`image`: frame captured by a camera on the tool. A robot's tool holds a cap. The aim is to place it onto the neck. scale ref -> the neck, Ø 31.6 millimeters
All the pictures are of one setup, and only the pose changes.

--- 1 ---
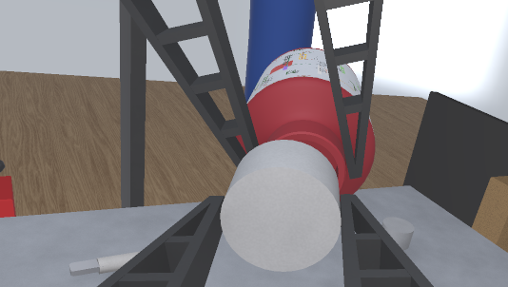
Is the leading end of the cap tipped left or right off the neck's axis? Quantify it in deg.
0°

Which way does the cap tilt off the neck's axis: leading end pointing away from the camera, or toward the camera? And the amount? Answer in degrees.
0°

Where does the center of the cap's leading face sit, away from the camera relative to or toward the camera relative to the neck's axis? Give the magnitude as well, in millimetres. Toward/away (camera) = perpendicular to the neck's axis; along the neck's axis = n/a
away, 2 mm
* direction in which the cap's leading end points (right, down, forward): [-0.02, -0.48, 0.88]

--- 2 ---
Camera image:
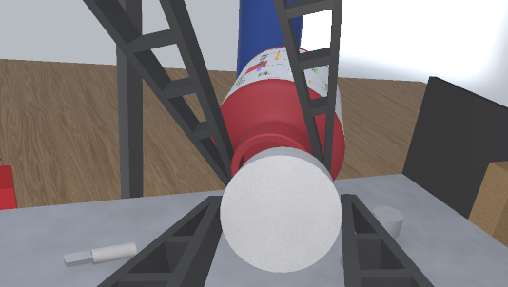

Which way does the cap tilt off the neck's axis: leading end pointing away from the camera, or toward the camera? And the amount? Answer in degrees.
away, 16°
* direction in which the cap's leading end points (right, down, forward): [-0.07, -0.24, 0.97]

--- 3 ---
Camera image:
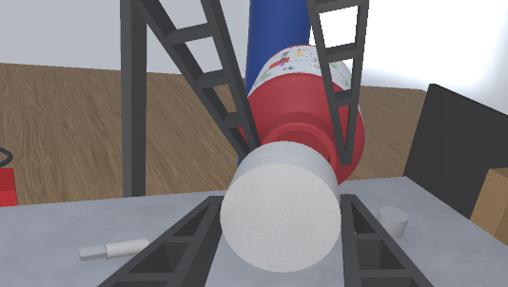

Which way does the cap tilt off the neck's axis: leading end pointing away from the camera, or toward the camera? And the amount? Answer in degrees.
away, 4°

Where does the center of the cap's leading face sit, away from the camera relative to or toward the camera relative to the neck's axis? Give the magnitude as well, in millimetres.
toward, 1 mm
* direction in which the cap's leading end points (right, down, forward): [-0.03, -0.42, 0.90]

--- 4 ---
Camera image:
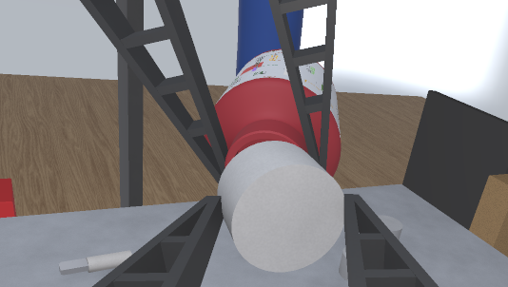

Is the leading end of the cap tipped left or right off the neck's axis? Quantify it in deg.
left, 20°

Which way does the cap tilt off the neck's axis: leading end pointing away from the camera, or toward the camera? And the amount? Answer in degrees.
away, 7°

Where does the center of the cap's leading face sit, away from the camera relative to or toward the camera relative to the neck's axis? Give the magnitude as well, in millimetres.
toward, 1 mm
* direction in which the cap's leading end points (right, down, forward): [-0.39, -0.43, 0.82]

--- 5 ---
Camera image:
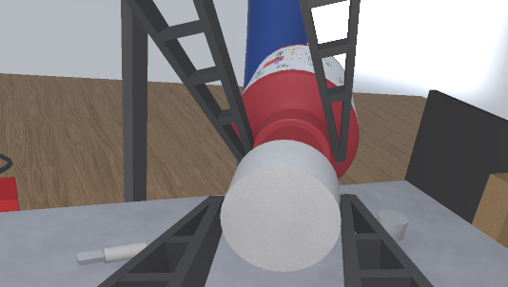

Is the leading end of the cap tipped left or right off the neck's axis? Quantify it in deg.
0°

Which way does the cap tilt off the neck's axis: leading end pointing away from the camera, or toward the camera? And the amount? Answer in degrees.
0°

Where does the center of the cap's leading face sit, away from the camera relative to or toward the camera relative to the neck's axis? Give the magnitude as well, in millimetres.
0 mm
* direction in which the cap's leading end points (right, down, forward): [-0.02, -0.48, 0.88]

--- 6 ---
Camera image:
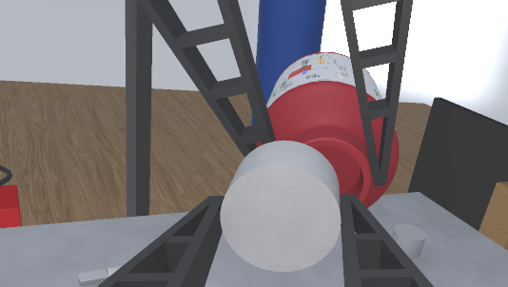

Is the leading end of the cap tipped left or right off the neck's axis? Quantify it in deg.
0°

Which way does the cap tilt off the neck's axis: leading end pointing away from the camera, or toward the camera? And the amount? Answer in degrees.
away, 1°

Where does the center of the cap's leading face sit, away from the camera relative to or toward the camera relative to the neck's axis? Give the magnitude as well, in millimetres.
away, 4 mm
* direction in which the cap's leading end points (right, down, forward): [-0.02, -0.45, 0.89]

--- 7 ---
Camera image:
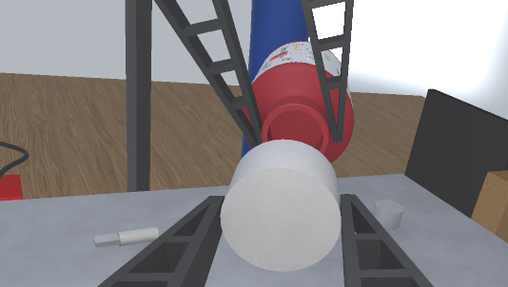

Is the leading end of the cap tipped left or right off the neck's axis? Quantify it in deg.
left, 1°

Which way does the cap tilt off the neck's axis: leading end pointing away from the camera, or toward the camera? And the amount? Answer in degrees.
toward, 1°

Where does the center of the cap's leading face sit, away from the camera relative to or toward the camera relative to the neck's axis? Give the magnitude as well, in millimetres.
toward, 3 mm
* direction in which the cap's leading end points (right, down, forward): [-0.04, -0.49, 0.87]

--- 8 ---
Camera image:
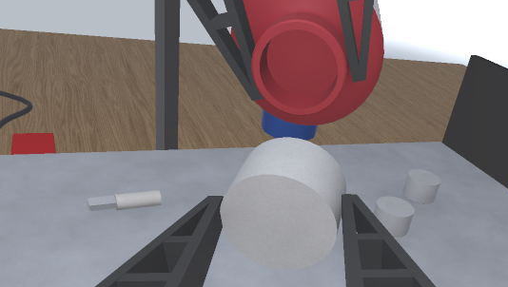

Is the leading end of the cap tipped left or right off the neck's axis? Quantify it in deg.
right, 3°

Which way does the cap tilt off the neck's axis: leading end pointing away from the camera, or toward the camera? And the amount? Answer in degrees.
toward, 5°

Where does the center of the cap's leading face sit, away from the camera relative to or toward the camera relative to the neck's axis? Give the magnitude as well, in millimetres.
away, 33 mm
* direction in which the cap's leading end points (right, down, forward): [0.14, -0.59, 0.80]
